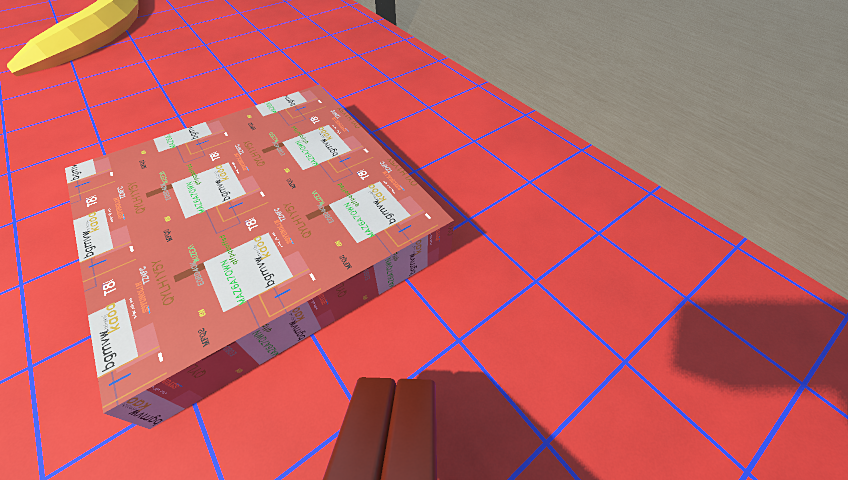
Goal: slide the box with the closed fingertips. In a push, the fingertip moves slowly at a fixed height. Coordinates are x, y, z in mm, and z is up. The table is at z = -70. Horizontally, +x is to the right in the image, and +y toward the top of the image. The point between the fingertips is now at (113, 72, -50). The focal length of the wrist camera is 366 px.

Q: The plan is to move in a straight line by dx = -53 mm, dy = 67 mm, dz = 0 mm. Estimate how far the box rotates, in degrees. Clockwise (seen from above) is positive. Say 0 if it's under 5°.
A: 0

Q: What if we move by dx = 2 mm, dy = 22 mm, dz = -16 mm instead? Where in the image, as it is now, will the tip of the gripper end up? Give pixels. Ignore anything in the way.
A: (405, 357)

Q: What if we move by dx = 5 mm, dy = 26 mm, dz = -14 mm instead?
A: (414, 345)
